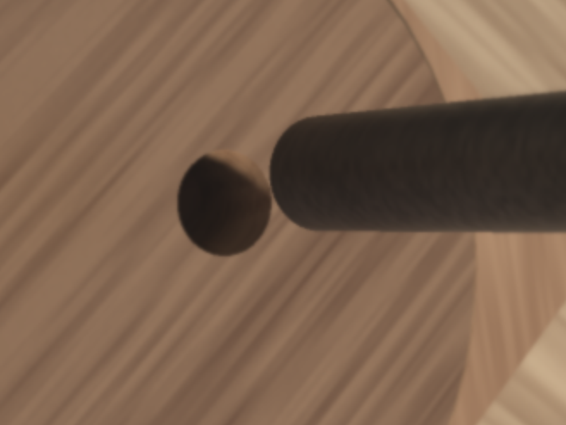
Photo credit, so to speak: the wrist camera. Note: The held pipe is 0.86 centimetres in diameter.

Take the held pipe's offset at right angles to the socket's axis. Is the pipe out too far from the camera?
No
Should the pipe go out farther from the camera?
Yes
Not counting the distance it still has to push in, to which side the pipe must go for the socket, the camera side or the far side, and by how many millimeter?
To the far side, 4.8 mm.
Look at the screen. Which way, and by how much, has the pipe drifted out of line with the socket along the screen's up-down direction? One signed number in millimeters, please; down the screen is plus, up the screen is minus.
-2.1 mm
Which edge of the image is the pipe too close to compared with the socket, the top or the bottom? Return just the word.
top
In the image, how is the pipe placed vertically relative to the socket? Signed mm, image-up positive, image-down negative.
+2.1 mm
